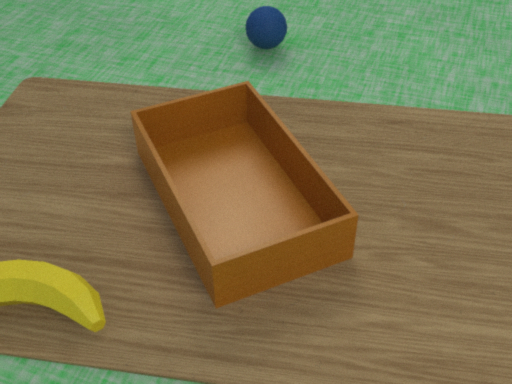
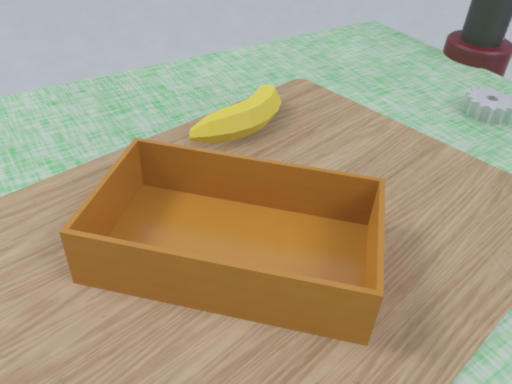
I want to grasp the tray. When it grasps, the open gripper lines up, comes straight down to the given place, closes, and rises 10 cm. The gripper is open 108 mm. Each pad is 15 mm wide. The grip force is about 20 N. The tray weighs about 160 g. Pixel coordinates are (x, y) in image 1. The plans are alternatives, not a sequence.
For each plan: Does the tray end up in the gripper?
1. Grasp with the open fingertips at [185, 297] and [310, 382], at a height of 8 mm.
No.
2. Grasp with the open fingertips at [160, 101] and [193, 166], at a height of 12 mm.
Yes.
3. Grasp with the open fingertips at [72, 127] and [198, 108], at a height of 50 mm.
No.
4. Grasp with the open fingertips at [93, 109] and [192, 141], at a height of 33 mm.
Yes.
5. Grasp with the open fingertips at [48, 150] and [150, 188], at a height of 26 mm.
No.
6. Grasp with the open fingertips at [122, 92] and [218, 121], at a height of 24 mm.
Yes.
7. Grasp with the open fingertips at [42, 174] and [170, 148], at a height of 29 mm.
Yes.
